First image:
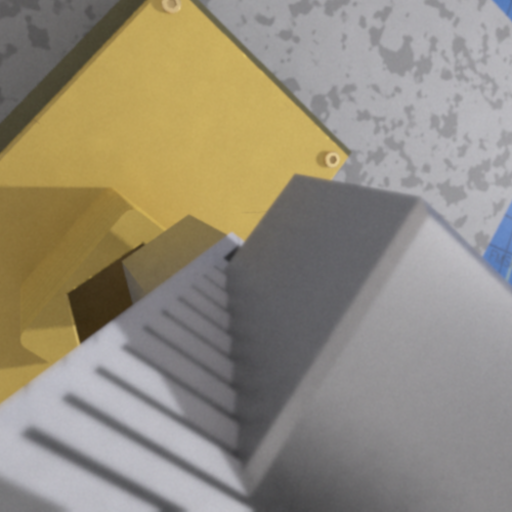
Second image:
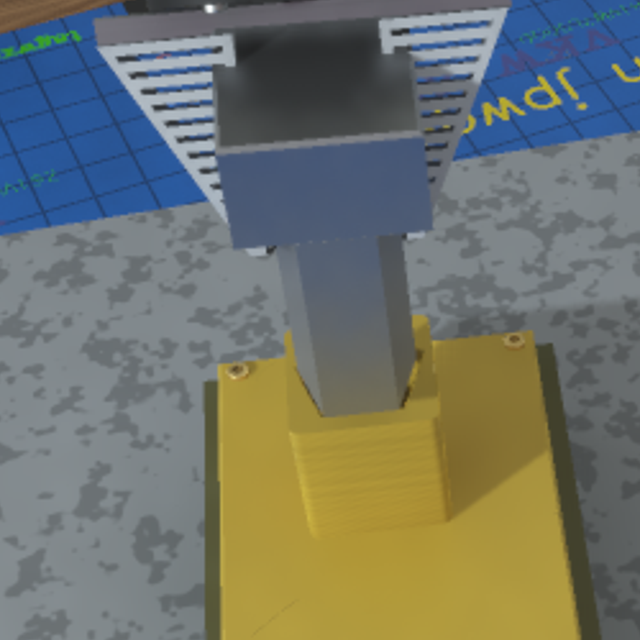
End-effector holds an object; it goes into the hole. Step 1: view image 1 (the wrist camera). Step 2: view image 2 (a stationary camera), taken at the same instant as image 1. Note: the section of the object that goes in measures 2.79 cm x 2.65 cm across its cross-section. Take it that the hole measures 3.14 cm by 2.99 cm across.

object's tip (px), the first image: (184, 279)
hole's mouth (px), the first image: (136, 313)
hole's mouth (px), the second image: (360, 373)
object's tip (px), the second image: (358, 377)
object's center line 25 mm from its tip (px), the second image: (347, 300)
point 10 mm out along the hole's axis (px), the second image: (355, 343)
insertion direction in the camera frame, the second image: [-0.01, 0.67, 0.74]
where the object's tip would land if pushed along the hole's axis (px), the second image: (364, 411)
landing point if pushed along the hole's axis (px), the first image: (172, 266)
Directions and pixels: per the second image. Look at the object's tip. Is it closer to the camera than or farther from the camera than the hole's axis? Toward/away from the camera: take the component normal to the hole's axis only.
closer
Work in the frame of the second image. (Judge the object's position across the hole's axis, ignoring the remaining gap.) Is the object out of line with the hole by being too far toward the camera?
Yes
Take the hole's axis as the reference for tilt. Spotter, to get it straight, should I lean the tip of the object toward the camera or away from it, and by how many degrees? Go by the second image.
Toward the camera, 2°
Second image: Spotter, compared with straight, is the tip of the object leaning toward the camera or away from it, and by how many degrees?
Away from the camera, 2°
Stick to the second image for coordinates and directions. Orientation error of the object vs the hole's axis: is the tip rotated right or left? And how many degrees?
1° left
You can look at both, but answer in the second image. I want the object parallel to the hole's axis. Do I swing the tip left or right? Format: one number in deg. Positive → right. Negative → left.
1
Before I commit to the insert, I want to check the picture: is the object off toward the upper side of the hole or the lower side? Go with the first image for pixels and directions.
It's off toward the upper side in the picture.
